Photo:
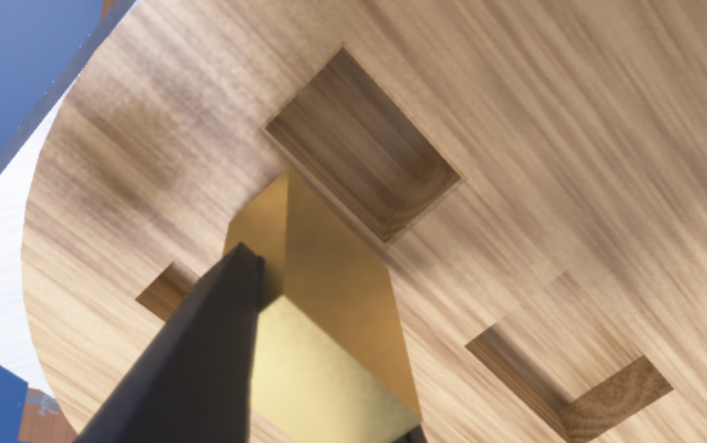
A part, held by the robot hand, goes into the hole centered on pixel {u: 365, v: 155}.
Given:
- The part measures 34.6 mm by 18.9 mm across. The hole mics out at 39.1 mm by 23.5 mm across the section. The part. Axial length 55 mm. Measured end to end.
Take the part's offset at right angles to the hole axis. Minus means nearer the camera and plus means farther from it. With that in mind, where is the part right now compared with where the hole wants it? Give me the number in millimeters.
+19.5 mm

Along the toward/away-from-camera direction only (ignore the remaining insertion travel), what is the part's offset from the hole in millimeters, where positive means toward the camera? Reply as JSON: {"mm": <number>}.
{"mm": -19.5}

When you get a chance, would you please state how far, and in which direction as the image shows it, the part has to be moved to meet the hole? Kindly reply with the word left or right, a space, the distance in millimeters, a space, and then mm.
right 14.8 mm

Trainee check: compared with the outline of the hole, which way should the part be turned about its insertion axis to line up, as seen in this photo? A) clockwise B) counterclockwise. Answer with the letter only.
B

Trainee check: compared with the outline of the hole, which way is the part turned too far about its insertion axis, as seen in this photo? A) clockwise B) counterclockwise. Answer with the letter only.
A

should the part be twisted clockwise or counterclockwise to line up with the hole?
counterclockwise
